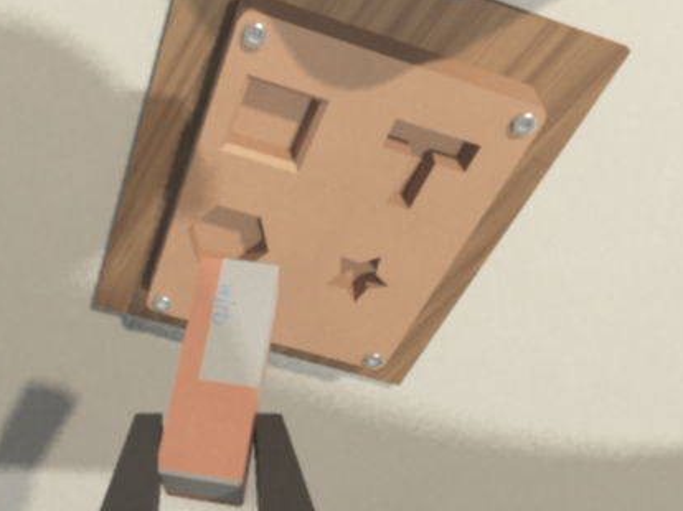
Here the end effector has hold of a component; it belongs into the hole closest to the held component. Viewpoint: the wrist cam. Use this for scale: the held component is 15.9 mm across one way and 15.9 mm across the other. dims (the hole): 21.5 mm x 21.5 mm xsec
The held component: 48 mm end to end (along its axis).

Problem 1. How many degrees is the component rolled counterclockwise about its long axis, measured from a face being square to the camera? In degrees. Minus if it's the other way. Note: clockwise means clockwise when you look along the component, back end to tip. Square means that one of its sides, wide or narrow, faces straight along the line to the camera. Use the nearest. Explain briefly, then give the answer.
Across its tip, its midline runs from [209, 273] to [274, 282]
Square to the camera, that would run from [209, 271] to [274, 284]
So it's rolled about 7° counterclockwise
=> 7

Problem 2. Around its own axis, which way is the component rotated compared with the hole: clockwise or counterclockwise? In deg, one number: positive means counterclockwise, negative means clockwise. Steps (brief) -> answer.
Across its tip, its midline runs from [209, 273] to [274, 282]
Matched to the hole, that would run from [209, 268] to [273, 287]
So it's rolled about 17° counterclockwise
=> 17

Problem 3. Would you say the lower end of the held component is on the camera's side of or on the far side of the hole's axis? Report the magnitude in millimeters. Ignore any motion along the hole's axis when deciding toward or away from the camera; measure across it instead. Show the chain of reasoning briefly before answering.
Tip at [241, 277], hole at [273, 125]
Gap along the axis ≈ 80.3 mm
Pushed straight in, it lands at [252, 101]
Its miss has a component of 23.4 px towards the camera
Scale that way ≈ 3.17 px/mm
Offset = 23.4 / 3.17 = 7.4 mm
=> 7.4 mm to the camera's side

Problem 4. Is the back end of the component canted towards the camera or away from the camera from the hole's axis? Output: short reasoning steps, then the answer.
Tip at [241, 277]
30 mm back along its center line: [217, 405]
If it were straight, that would be at [235, 378]
The difference has a component of 35.3 px away from the camera
At about 3.51 px/mm, that's 35.3 / 3.51 = 10.1 mm
Its back end leans asin(10.1 / 30) = 20° that way, so its tip points towards the camera
=> Away

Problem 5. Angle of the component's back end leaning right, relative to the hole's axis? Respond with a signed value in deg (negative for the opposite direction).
-7

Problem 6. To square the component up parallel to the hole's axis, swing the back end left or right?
Right
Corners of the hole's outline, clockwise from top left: [250, 81], [321, 104], [294, 166], [227, 146]
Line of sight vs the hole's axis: 28°
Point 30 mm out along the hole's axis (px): [271, 181]
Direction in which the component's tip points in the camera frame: [0.18, -0.88, 0.44]
